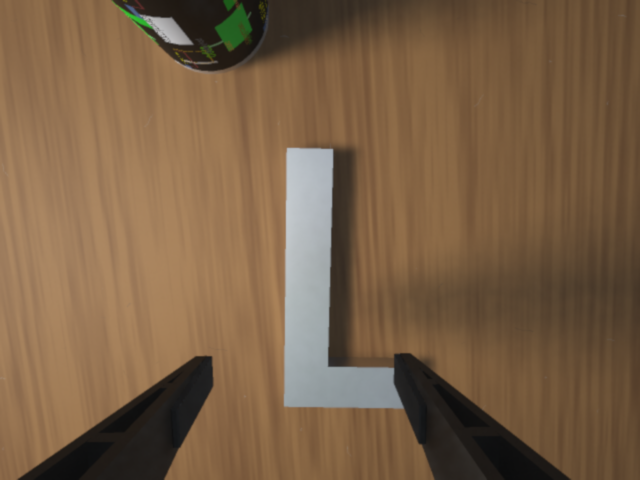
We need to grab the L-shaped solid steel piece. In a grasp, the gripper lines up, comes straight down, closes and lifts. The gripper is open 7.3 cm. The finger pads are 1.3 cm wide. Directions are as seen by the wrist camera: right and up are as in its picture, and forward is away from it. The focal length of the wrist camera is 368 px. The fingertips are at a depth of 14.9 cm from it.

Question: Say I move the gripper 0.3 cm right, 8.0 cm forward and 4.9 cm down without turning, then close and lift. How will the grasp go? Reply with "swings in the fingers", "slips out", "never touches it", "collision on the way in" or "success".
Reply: collision on the way in

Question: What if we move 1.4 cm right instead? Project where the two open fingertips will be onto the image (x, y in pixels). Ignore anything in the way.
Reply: (248, 370) and (428, 368)

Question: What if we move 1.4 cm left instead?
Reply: (179, 370) and (360, 368)
